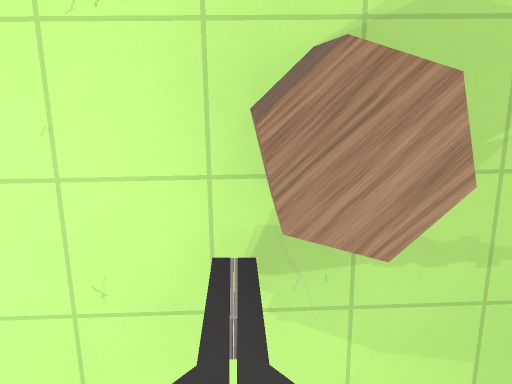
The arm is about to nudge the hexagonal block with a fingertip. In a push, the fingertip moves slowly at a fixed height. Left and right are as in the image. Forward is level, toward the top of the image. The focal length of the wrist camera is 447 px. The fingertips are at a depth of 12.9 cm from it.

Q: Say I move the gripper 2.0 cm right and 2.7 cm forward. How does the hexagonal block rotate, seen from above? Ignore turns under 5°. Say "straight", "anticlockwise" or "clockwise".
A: straight

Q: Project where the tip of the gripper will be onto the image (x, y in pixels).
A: (305, 188)

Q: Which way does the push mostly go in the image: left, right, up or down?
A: up

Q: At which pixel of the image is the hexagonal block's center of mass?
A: (347, 142)

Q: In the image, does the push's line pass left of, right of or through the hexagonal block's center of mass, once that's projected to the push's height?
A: Through it

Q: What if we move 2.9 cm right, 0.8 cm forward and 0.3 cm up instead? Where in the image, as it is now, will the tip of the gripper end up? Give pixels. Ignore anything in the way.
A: (338, 256)

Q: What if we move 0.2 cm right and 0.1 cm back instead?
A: (240, 282)

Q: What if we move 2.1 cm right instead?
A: (305, 278)
